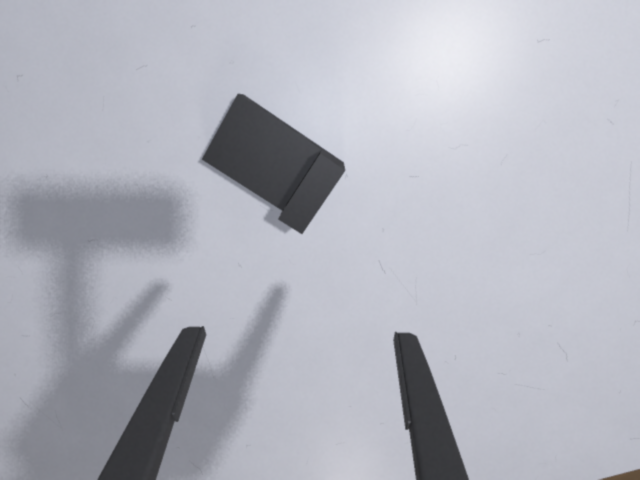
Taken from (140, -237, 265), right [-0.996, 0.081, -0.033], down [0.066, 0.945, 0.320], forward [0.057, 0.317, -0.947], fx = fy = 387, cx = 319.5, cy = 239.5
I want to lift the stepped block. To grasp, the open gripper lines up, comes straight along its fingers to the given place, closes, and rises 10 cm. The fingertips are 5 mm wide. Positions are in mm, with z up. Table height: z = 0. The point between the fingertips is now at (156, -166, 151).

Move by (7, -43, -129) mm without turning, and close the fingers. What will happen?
It's held firmly, and lifts cleanly.
